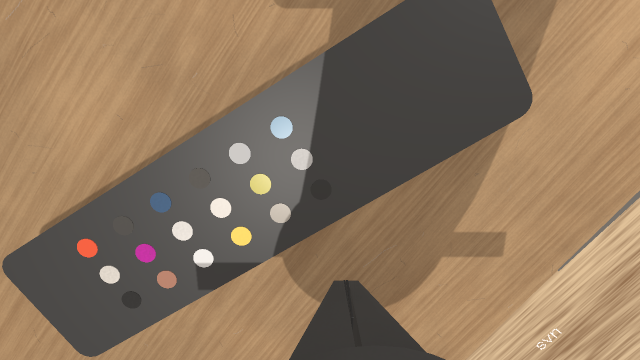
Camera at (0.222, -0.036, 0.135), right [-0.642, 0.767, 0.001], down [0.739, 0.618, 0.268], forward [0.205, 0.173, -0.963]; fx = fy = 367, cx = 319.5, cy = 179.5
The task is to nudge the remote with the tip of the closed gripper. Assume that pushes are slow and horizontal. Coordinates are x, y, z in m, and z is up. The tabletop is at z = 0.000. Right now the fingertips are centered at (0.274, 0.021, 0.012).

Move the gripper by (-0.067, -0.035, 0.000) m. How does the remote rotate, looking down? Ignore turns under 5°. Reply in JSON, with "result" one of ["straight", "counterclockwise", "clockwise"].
{"result": "counterclockwise"}

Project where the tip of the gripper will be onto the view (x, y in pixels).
(398, 86)
